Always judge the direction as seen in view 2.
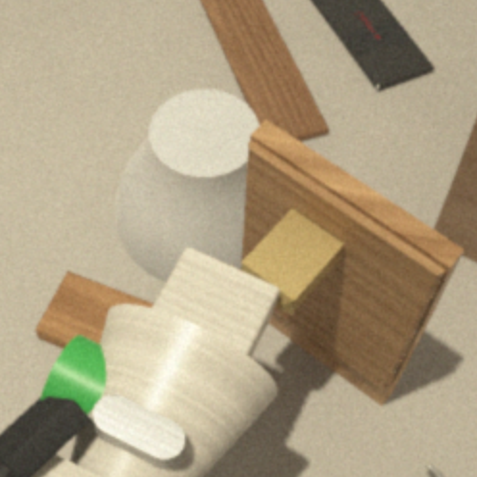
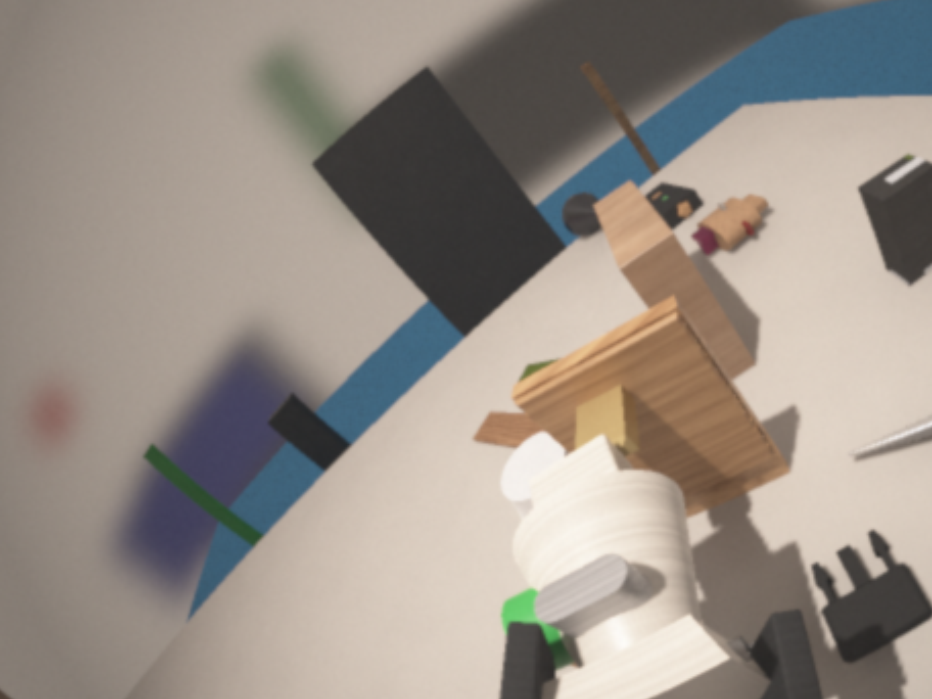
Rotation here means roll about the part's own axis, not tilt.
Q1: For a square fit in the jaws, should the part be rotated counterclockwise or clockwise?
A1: clockwise
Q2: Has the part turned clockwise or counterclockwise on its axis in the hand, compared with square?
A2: counterclockwise
